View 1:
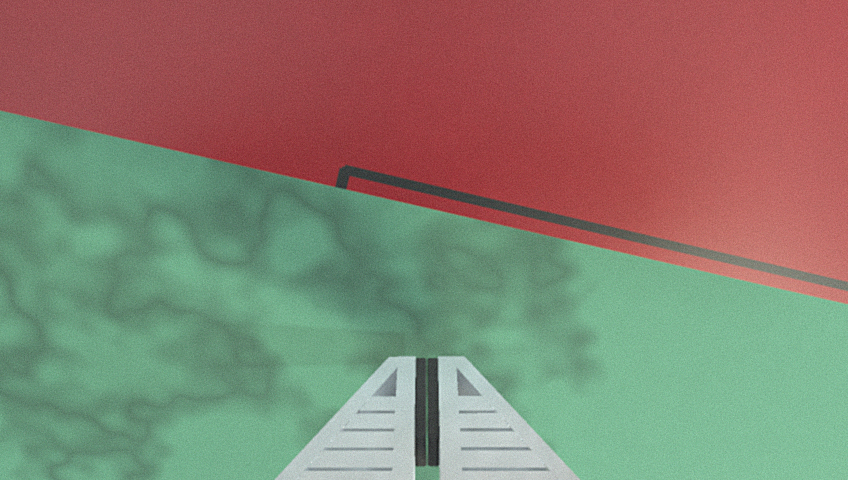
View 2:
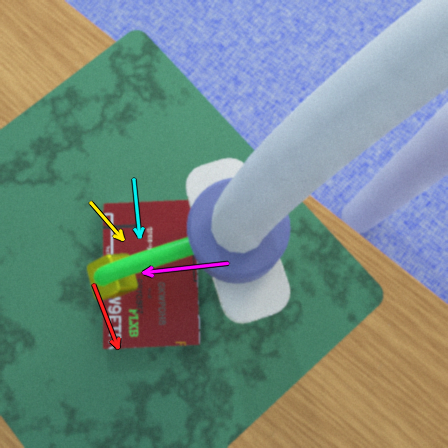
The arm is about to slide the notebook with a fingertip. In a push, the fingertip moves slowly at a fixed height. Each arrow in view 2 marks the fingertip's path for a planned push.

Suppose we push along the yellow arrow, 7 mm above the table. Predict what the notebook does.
It slides, and turns clockwise by about 10° (seen from above).
